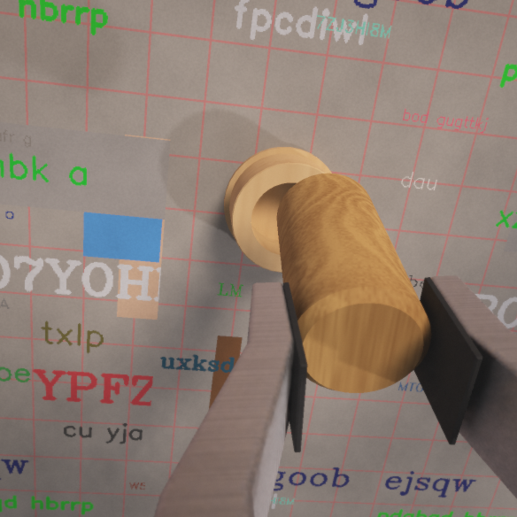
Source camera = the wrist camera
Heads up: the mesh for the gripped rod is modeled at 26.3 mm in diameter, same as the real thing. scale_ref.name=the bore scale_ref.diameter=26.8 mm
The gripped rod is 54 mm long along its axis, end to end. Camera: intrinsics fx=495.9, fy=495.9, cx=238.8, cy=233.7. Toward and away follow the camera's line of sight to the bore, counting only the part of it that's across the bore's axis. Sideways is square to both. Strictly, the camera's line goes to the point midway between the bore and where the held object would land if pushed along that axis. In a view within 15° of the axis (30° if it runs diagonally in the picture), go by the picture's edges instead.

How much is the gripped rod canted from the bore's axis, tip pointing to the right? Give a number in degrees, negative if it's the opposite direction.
9

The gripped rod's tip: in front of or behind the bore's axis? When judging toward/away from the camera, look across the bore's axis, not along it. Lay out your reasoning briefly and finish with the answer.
Tip at (323, 214), bore at (289, 220)
Gap along the axis ≈ 32.7 mm
Pushed straight in, it lands at (302, 185)
Its miss has a component of 23.4 px toward the viewer
Scale that way ≈ 2.75 px/mm
Offset = 23.4 / 2.75 = 8.5 mm
So: in front

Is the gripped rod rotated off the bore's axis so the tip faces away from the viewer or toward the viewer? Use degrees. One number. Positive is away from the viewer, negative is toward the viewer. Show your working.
Tip at (323, 214)
50 mm back along its center line: (358, 337)
If it were straight, that would be at (384, 296)
The difference has a component of 25.6 px away from the viewer
At about 4.57 px/mm, that's 25.6 / 4.57 = 5.6 mm
Its rear end leans asin(5.6 / 50) = 6° that way, so its tip points toward the viewer
So: -6

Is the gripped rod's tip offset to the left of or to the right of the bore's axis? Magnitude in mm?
9.9 mm right
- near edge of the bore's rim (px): (269, 188)
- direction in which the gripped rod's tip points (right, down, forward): [0.02, -0.50, 0.86]
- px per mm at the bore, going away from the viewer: 2.7
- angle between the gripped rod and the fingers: 4°
